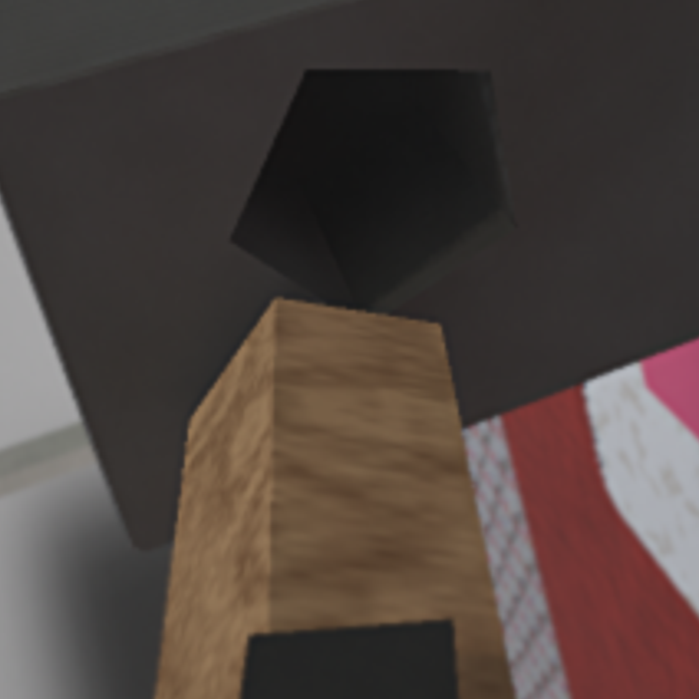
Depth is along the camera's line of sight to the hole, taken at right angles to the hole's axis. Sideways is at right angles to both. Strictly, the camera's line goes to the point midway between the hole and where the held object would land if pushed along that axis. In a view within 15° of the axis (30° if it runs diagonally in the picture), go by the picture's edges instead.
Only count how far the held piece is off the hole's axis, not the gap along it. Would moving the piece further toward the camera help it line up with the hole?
Yes
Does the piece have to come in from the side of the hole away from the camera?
Yes
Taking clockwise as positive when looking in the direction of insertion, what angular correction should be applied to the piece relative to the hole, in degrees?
-7.3°
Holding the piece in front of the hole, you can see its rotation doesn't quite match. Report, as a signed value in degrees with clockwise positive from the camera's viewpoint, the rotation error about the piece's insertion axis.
+7.3 degrees
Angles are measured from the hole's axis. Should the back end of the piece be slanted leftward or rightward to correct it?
It should be slanted rightward.
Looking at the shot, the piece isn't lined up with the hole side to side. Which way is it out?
Left
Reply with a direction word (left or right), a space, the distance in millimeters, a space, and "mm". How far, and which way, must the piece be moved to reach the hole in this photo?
right 16.4 mm
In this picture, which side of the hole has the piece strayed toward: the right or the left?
It has strayed toward the left.
